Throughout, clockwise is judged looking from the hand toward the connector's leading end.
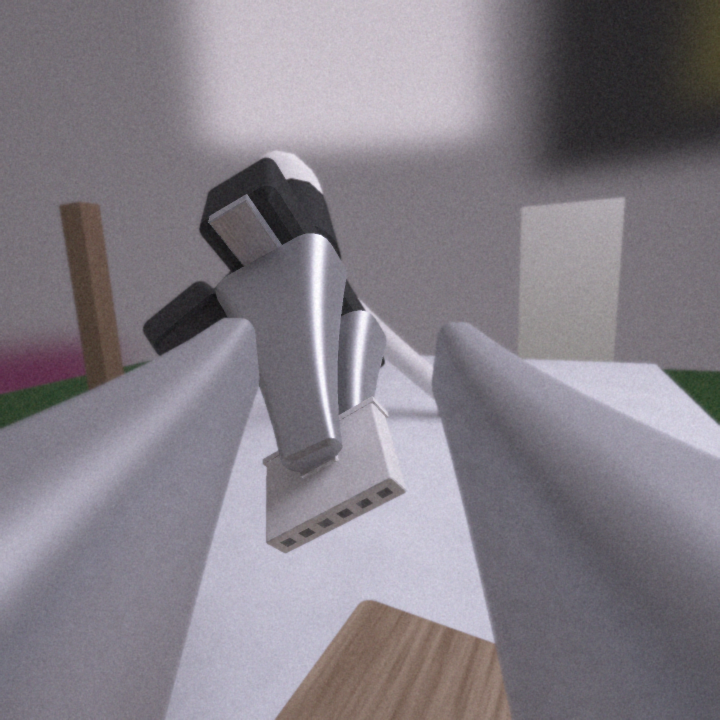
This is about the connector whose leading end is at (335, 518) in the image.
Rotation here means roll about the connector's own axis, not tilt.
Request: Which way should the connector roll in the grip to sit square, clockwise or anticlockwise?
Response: Anticlockwise

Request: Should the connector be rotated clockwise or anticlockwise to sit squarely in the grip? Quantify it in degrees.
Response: Anticlockwise, 5.6°
